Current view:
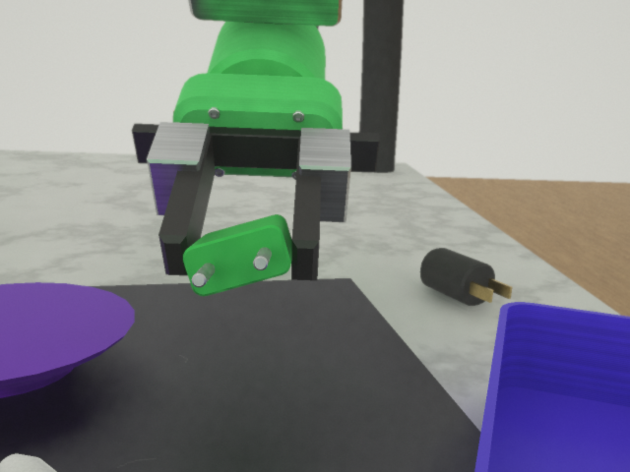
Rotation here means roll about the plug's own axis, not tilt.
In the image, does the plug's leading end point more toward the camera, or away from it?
Toward
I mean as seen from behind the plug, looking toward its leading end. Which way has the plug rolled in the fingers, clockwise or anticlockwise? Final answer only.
Clockwise
